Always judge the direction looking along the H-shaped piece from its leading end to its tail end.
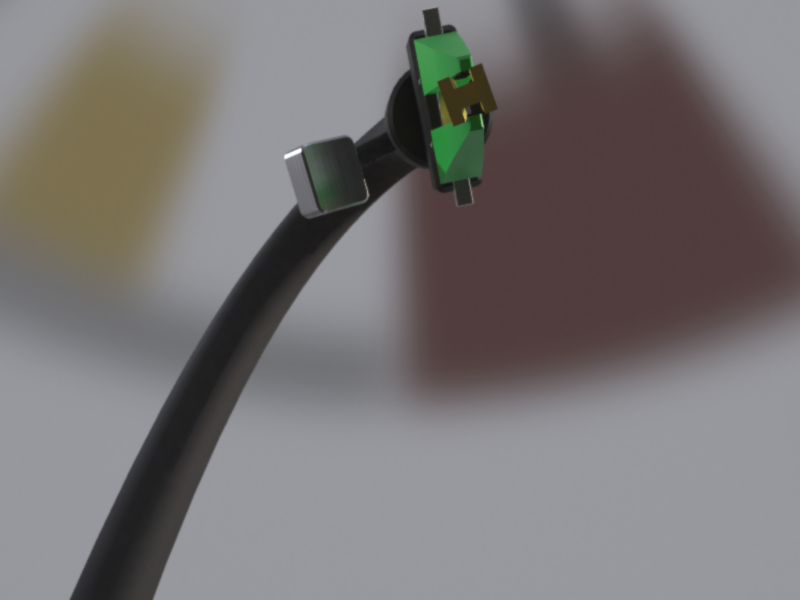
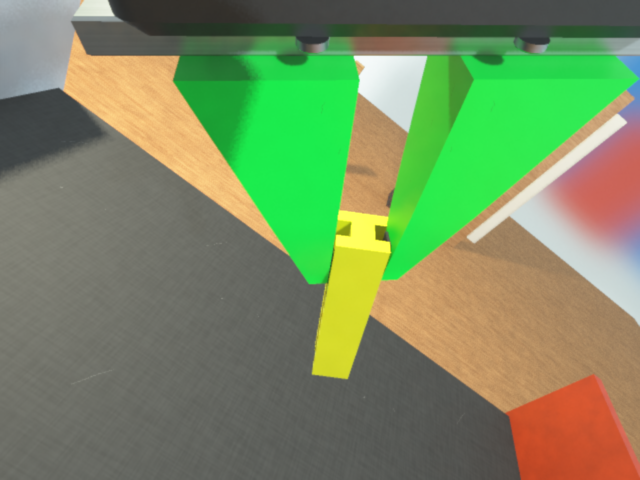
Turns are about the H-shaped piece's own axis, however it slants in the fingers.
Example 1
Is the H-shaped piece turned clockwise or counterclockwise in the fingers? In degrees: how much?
10 degrees counterclockwise
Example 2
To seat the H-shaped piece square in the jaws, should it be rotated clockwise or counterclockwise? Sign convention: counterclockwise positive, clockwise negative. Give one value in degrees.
-10
